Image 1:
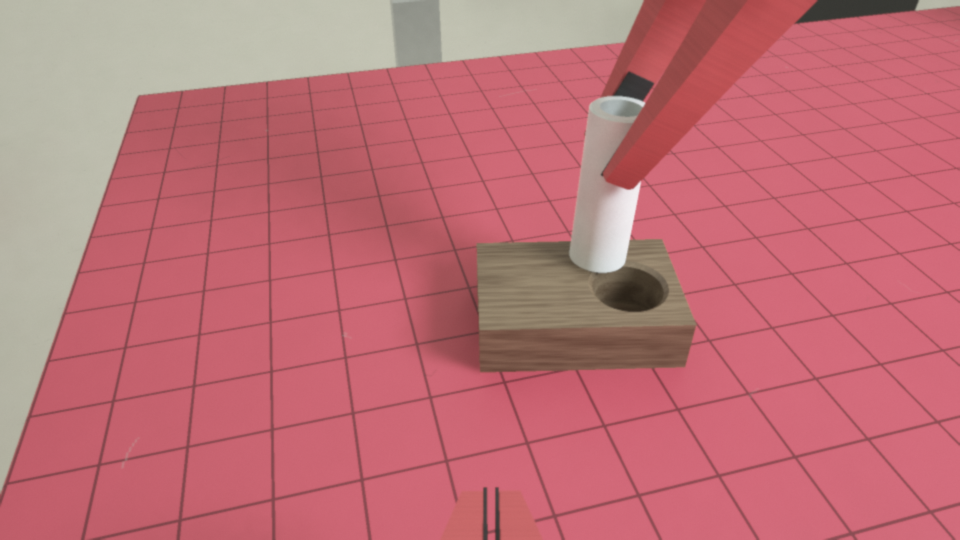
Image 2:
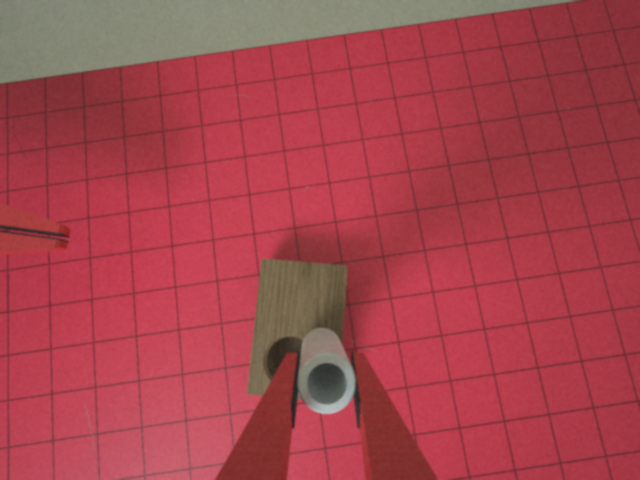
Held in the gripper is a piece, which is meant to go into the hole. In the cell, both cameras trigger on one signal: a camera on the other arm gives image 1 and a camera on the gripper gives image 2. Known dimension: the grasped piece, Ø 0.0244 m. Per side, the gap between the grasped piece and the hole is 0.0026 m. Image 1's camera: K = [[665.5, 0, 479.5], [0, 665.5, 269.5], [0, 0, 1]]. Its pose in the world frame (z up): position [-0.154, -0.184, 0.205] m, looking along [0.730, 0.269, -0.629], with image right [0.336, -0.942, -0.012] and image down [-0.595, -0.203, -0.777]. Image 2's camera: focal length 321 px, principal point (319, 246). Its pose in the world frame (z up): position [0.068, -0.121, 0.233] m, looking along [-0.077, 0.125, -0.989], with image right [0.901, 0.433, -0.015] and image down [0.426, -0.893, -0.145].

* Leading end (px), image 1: (597, 255)
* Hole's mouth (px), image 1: (628, 285)
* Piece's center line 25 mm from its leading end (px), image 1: (605, 206)
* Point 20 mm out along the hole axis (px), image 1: (634, 247)
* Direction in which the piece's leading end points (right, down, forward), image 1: [-0.03, 0.81, 0.59]
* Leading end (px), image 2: (321, 347)
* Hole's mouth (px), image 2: (289, 361)
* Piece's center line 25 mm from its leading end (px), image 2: (323, 357)
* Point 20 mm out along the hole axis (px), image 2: (285, 368)
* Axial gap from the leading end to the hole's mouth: 0.9 mm
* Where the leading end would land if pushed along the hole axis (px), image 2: (321, 347)
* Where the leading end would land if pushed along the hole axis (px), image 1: (597, 257)
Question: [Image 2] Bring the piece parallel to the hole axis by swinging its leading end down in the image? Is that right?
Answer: Yes
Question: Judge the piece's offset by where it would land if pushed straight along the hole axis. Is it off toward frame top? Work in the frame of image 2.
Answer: Yes
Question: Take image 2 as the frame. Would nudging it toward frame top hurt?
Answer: Yes
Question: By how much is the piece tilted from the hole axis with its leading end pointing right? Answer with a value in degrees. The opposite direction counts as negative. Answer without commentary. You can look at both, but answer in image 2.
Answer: -2.4
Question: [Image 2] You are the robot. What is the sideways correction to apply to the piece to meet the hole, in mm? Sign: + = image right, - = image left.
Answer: -19.9 mm
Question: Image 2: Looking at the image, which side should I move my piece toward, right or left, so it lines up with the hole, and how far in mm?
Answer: Left, 19.9 mm
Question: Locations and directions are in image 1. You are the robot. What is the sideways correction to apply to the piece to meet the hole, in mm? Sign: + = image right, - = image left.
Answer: +14.7 mm
